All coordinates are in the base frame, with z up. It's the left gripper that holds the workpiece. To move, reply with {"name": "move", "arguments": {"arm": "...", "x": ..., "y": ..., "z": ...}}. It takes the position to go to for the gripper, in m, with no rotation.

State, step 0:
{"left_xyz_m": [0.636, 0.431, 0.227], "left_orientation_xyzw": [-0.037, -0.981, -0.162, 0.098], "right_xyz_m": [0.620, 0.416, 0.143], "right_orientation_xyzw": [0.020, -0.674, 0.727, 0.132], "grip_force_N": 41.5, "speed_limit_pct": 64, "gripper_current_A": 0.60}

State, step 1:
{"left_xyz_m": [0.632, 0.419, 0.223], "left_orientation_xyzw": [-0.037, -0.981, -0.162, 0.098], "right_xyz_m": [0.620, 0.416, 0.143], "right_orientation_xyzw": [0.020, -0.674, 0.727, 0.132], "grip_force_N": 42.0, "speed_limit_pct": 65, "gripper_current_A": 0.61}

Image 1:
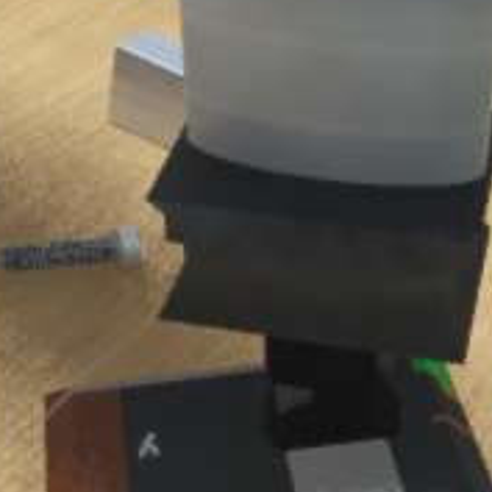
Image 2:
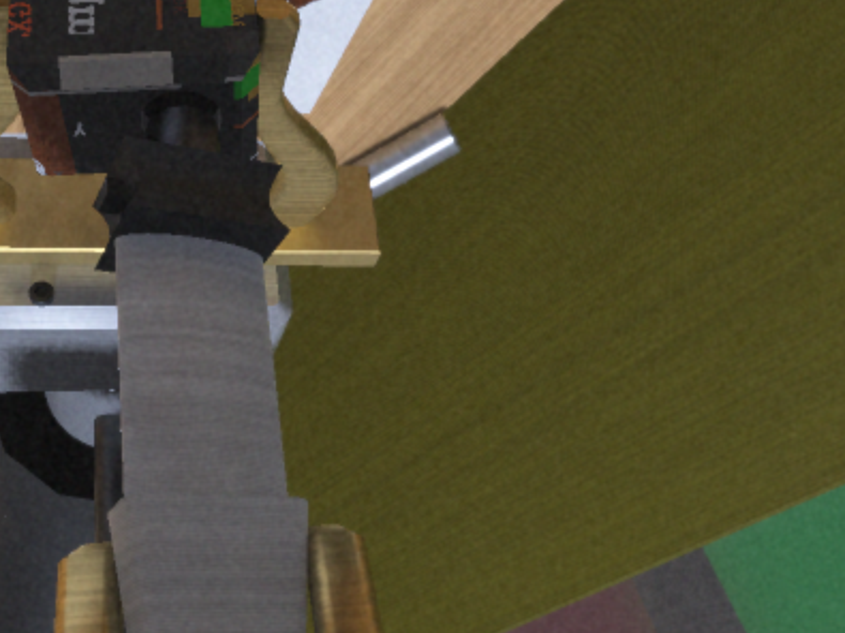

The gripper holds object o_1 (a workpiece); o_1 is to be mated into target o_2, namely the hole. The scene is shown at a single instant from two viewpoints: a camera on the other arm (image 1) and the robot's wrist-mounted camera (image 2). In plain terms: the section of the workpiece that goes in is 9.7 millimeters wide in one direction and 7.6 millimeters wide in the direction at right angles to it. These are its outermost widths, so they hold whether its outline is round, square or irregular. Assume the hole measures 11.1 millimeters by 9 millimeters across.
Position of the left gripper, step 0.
[0.636, 0.431, 0.227]
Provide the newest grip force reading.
42.0 N
